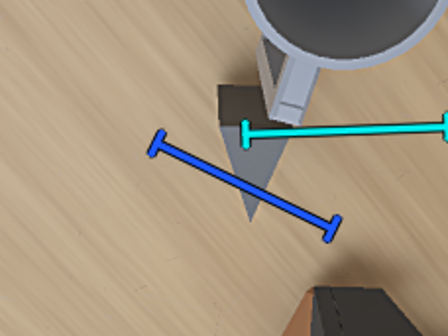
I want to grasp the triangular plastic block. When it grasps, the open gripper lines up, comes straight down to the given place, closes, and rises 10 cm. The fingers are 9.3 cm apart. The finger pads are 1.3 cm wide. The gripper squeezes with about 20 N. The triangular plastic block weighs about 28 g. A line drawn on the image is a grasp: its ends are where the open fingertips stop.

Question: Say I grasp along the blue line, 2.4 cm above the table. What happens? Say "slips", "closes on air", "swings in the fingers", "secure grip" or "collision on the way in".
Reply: secure grip
